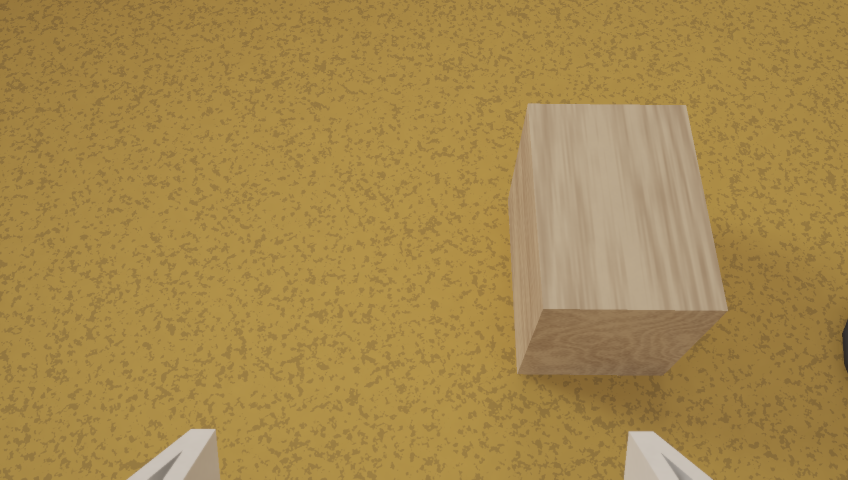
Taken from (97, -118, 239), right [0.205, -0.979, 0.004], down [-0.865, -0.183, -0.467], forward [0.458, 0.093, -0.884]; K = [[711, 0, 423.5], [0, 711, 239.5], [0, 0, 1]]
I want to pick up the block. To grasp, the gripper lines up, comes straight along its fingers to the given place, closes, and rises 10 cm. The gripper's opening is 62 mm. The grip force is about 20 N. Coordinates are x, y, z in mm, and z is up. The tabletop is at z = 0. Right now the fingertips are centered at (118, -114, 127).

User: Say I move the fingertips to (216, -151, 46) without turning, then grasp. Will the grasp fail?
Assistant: No
